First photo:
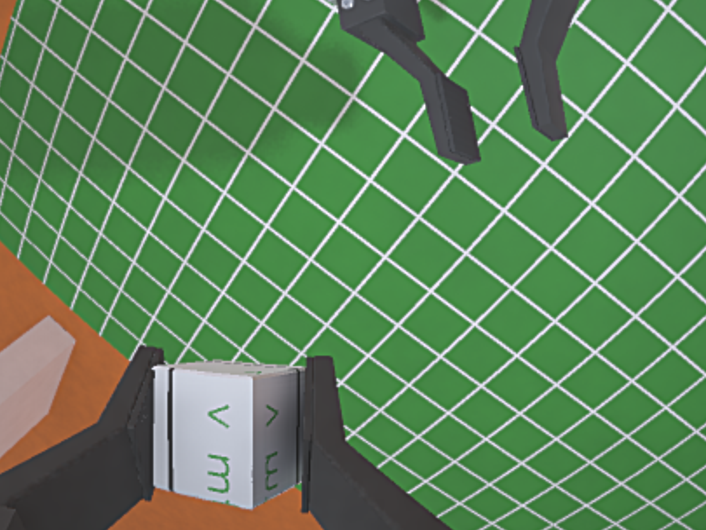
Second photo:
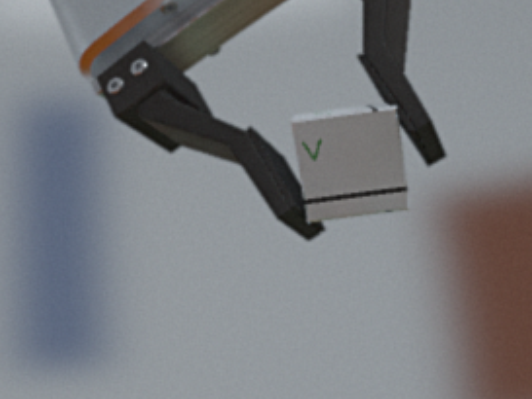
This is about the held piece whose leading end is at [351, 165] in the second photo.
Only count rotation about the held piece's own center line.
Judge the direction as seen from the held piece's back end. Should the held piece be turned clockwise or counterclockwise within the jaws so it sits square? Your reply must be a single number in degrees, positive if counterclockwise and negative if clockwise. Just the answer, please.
-25.0

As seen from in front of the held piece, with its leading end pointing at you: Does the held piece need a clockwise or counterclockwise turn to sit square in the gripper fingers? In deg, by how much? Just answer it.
25.0° counterclockwise
